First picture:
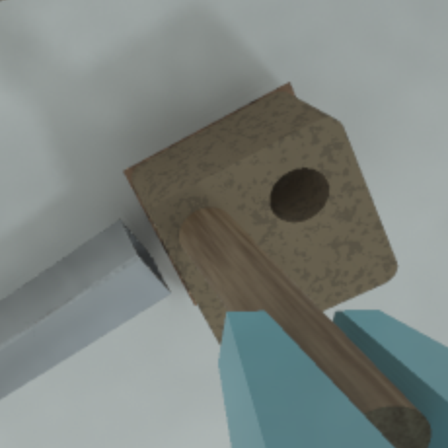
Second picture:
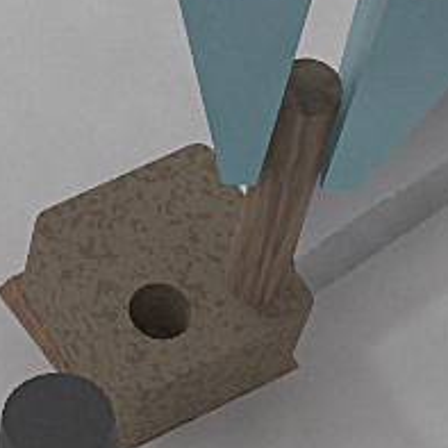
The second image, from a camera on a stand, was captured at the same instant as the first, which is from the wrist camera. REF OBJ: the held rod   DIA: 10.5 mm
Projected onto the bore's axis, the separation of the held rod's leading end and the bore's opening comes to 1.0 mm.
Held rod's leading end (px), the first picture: [206, 232]
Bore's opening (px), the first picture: [299, 195]
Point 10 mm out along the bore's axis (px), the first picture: [322, 215]
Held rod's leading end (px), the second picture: [255, 277]
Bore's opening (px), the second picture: [160, 311]
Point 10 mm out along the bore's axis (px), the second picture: [169, 283]
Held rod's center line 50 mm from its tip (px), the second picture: [298, 124]
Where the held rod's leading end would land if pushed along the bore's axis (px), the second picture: [254, 280]
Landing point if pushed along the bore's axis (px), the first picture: [205, 230]
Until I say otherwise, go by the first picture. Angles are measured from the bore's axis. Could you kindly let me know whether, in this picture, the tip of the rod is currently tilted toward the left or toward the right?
The tip is tilted toward the left.
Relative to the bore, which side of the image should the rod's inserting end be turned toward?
Right
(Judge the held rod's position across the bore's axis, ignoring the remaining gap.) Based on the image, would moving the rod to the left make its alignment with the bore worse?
Yes
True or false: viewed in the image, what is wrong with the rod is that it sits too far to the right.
False
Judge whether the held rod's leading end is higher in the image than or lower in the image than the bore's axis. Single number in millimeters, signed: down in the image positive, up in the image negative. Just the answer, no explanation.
7.3
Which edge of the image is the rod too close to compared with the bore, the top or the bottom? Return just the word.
bottom
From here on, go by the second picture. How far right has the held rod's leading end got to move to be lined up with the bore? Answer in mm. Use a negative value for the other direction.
-13.3
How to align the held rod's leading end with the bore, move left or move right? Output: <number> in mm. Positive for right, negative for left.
-13.3
